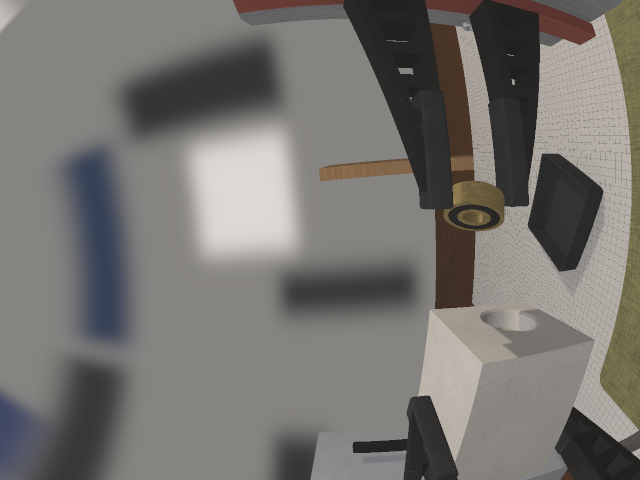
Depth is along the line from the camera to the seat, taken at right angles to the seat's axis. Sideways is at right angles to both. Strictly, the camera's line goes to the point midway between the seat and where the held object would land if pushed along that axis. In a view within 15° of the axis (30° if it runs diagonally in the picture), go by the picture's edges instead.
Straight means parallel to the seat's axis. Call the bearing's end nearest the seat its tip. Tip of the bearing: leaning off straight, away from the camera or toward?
Toward

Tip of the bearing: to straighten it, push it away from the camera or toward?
Away

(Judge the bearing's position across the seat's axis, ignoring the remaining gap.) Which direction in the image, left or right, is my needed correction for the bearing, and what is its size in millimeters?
Right, 13 mm
